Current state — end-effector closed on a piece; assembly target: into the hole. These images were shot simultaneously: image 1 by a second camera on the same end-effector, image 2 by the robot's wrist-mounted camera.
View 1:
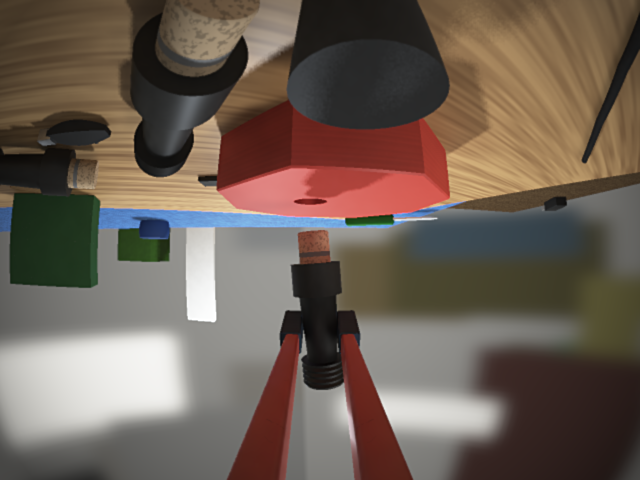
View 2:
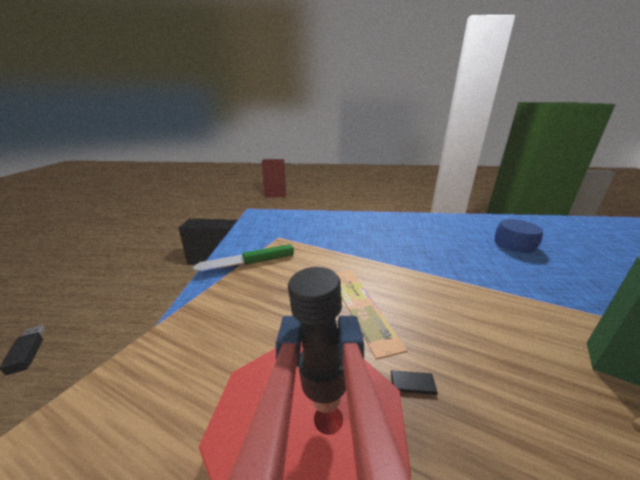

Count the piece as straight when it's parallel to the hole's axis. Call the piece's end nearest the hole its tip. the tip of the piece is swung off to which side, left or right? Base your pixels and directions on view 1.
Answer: left
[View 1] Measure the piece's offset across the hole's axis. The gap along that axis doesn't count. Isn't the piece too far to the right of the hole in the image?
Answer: Yes
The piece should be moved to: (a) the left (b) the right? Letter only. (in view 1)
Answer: a
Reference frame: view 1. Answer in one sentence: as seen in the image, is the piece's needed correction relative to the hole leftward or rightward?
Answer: Its needed correction is leftward.
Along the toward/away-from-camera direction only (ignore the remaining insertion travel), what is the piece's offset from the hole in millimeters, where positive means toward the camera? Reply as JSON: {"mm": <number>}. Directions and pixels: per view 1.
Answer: {"mm": -1.6}
